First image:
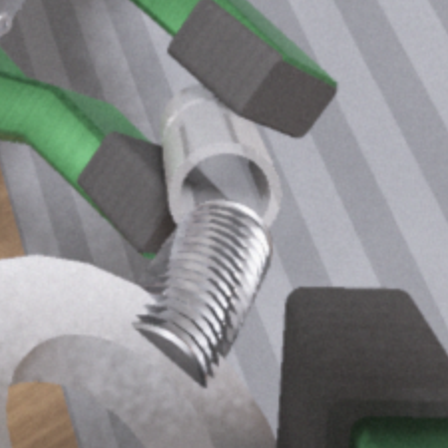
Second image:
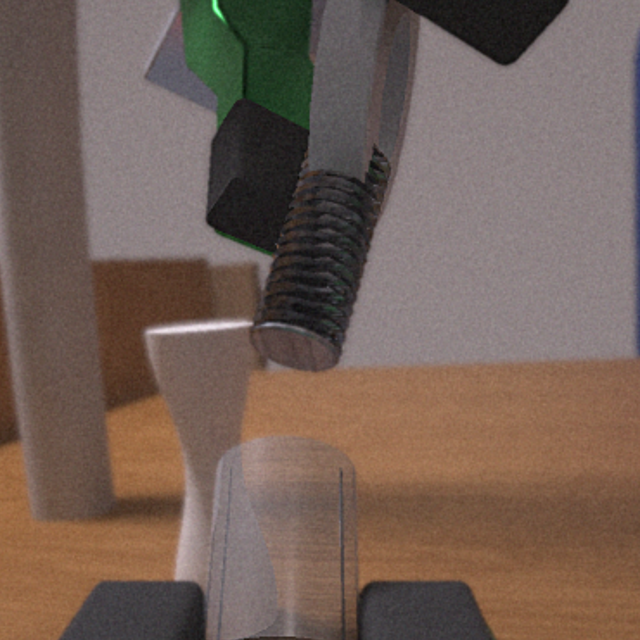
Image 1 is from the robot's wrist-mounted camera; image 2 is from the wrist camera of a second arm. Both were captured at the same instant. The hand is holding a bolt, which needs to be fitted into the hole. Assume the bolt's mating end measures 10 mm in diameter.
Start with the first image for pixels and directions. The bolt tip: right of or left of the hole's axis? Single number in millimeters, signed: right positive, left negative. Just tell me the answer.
-1.1
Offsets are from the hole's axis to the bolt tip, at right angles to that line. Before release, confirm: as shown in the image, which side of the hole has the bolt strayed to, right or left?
Left
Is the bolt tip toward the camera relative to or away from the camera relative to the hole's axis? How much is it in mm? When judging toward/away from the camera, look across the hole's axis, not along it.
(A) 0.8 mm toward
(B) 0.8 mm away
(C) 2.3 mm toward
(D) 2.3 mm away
A
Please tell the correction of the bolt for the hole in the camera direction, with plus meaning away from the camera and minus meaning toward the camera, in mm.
+0.8 mm
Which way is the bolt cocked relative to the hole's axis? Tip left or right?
Right
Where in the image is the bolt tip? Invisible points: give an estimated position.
(226, 242)
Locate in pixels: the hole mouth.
(225, 196)
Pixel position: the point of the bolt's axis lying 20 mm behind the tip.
(163, 350)
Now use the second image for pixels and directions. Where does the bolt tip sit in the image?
(293, 351)
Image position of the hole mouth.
(286, 474)
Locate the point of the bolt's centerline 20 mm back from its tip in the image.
(340, 191)
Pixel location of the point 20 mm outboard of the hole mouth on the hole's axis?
(291, 316)
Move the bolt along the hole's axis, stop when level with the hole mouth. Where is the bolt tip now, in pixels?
(290, 467)
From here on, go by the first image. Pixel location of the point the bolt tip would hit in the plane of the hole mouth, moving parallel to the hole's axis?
(213, 192)
